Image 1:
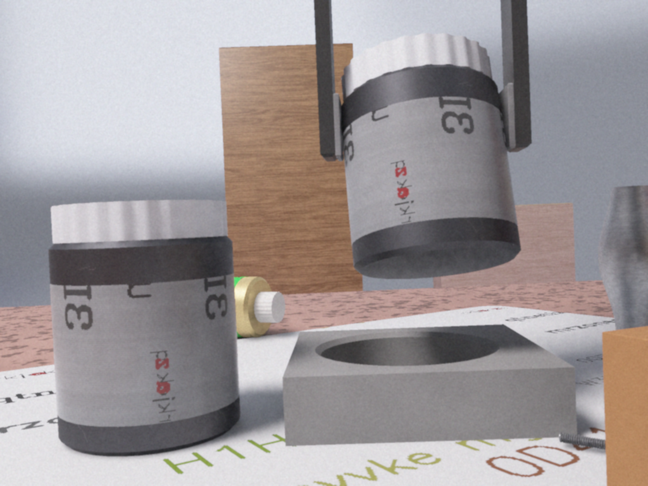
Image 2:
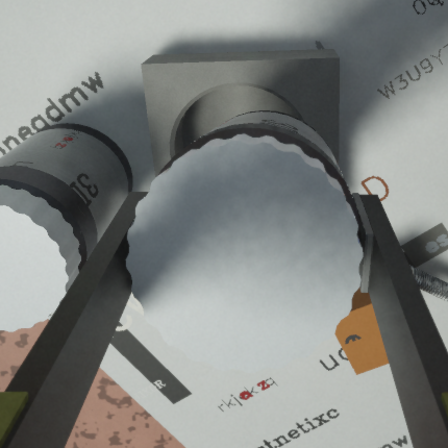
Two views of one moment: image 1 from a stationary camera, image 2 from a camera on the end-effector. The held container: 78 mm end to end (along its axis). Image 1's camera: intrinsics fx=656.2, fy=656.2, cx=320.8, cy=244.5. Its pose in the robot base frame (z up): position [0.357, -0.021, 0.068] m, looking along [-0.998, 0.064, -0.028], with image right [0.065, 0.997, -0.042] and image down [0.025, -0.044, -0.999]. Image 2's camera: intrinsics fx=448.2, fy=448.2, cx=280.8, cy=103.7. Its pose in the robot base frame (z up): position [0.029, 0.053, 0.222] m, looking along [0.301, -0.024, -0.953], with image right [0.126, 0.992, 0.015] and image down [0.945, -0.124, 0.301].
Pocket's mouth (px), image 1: (405, 346)
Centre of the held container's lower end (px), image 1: (436, 265)
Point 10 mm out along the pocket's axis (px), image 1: (404, 319)
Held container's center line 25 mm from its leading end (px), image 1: (429, 200)
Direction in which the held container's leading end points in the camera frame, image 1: [0.07, 0.97, -0.22]
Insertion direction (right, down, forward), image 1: [0.04, 1.00, 0.03]
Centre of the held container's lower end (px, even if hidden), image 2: (265, 182)
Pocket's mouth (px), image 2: (240, 151)
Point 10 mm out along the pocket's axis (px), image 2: (239, 159)
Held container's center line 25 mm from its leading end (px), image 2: (260, 199)
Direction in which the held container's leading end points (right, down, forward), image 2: [0.03, -0.06, 1.00]
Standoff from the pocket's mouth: 30.3 mm
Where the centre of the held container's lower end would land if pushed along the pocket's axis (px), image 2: (266, 153)
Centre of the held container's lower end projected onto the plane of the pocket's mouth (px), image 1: (439, 346)
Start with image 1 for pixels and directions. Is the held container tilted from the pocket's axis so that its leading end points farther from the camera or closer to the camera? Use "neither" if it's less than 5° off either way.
Closer
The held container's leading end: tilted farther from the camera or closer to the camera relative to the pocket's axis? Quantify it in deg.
13.7° closer
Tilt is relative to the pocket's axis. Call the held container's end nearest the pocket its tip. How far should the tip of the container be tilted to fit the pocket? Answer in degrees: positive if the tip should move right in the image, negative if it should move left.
-3.9°
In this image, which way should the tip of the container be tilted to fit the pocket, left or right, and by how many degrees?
Left, 3.9 degrees
